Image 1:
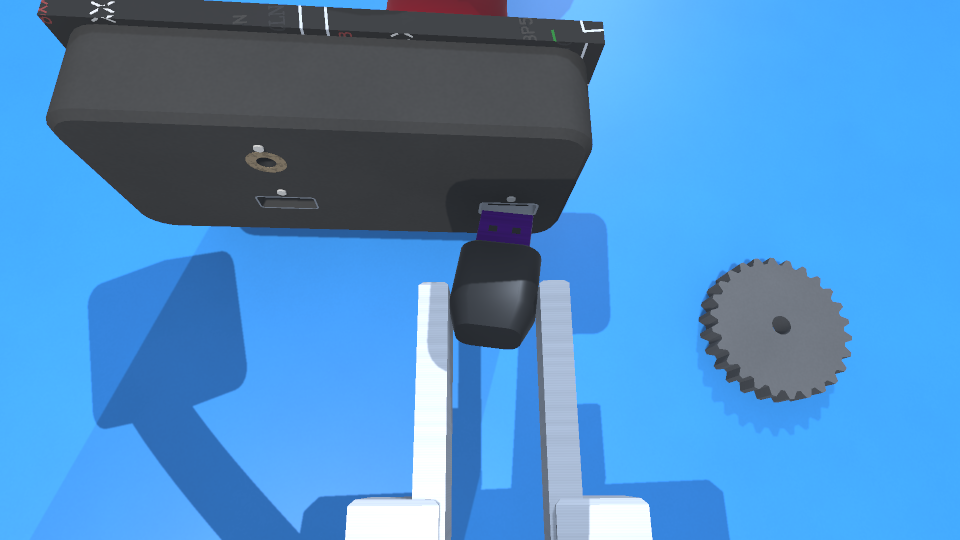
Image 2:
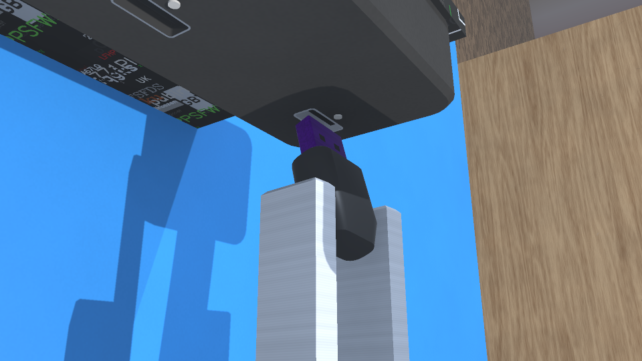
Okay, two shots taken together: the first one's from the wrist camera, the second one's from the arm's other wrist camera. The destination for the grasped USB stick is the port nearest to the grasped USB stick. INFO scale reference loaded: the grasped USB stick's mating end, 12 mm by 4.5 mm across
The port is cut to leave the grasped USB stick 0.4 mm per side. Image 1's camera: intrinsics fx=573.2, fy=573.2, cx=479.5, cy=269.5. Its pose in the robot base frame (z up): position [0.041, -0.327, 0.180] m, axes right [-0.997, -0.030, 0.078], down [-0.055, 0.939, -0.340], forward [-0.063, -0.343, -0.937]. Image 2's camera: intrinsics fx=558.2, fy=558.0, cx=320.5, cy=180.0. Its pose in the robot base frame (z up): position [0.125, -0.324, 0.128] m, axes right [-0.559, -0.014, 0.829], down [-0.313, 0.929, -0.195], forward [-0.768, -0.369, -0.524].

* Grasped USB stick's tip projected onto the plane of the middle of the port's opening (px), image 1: [507, 209]
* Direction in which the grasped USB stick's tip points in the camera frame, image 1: [0.15, -0.76, 0.63]

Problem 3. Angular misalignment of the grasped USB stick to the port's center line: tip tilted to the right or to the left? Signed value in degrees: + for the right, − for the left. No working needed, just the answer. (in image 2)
-10

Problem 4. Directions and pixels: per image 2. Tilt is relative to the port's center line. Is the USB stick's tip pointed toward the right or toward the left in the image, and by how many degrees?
Toward the left, 10°
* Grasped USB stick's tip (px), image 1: [507, 218]
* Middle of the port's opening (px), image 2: [319, 121]
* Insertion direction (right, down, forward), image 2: [-0.01, -0.94, 0.34]
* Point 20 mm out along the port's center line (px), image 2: [319, 200]
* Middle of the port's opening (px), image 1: [508, 209]
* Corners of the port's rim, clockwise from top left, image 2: [294, 114], [312, 109], [342, 128], [324, 133]
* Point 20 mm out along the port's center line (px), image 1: [510, 289]
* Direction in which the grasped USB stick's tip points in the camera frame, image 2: [-0.17, -0.76, 0.62]

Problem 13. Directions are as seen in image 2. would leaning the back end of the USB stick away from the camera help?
yes

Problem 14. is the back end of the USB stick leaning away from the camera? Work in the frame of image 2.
no
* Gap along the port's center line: 2.5 mm

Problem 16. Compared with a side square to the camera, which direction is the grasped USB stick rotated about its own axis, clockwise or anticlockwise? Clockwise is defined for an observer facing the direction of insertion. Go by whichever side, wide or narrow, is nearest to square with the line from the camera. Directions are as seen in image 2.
Anticlockwise

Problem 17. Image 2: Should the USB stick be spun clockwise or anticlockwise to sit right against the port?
clockwise

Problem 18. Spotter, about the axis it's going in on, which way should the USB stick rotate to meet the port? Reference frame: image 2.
Clockwise
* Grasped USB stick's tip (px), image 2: [318, 130]
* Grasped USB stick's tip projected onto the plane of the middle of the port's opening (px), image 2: [318, 121]
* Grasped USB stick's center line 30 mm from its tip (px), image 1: [489, 323]
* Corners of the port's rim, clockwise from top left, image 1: [482, 203], [536, 204], [533, 214], [480, 213]
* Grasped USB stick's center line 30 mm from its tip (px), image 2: [343, 233]

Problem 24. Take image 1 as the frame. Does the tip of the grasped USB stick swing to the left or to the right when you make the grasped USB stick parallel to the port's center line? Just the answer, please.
Left

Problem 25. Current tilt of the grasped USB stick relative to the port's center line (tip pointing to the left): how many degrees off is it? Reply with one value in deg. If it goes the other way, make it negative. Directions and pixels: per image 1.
-8
